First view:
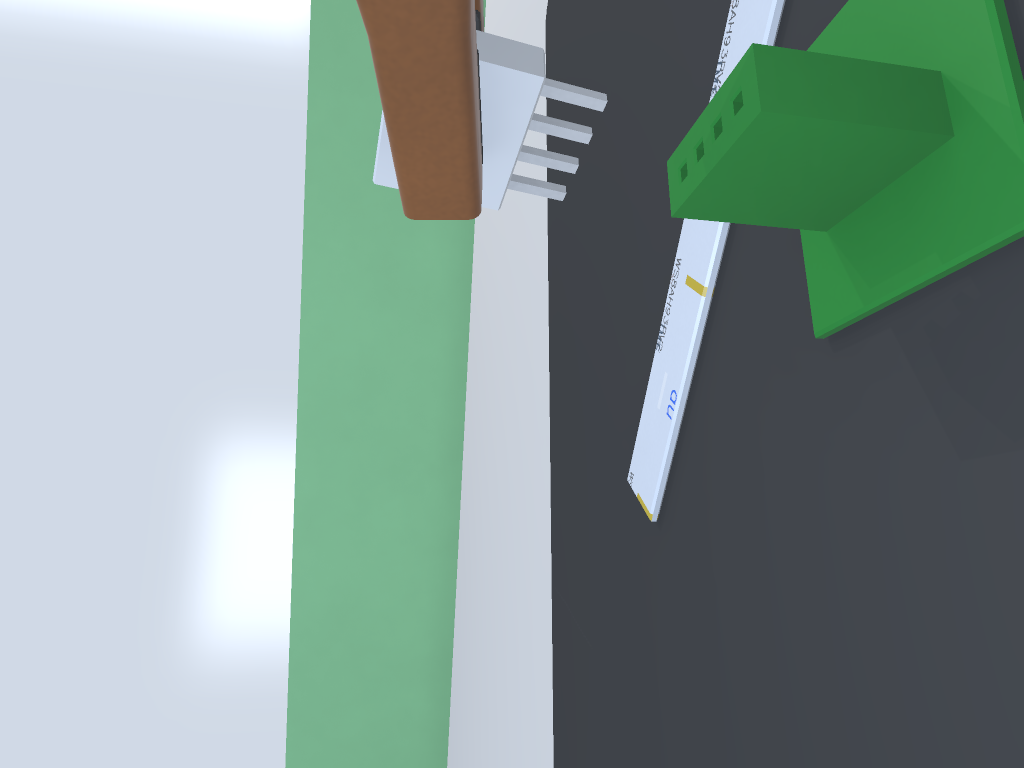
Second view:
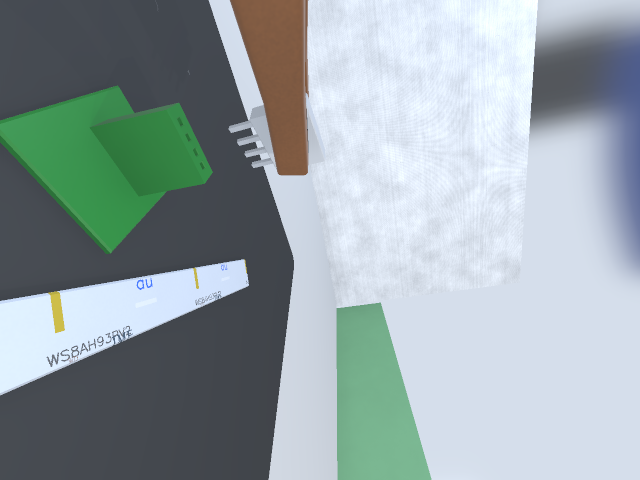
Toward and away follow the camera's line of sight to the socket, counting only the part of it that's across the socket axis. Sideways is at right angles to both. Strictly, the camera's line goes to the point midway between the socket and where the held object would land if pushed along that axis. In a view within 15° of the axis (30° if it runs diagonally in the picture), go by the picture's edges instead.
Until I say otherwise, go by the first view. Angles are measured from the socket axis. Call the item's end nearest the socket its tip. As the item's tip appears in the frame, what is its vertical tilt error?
Tip tilted down
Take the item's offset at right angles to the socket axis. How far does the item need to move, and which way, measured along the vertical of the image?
3.2 mm toward the top
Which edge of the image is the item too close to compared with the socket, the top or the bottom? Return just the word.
bottom
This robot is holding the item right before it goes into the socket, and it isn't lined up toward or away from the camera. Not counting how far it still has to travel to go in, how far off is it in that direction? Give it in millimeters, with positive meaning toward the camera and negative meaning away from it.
-3.5 mm
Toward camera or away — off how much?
3.5 mm away from the camera.
